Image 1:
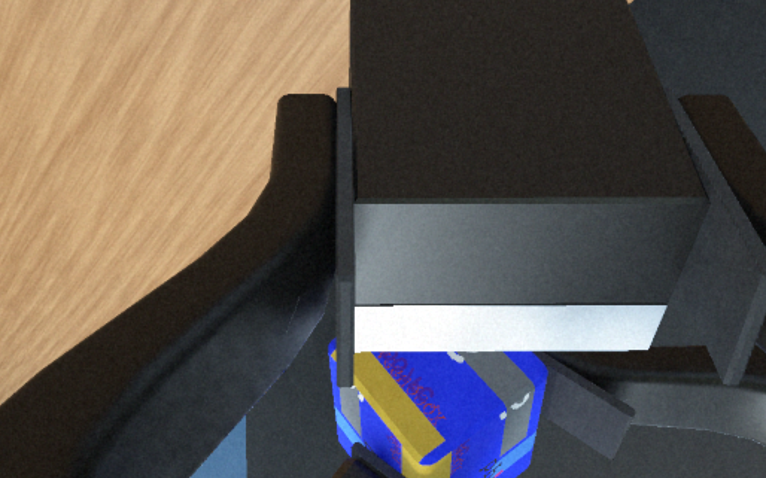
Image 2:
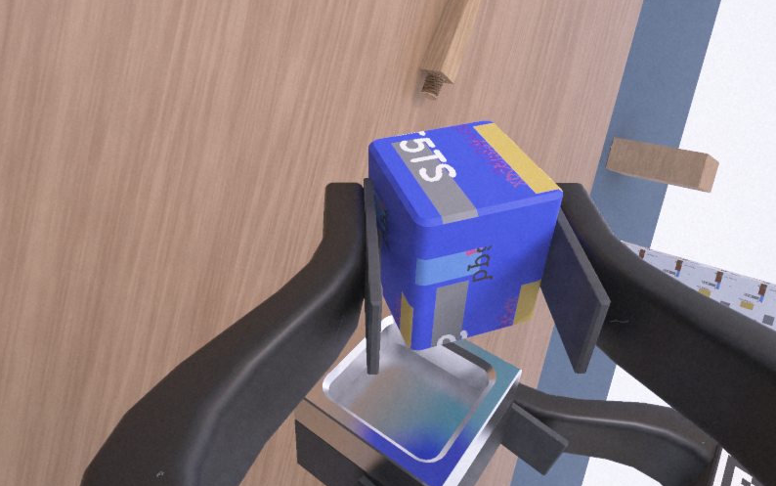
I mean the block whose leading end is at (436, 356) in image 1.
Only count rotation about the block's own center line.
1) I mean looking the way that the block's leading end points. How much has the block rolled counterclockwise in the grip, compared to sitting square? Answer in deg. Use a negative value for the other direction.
17
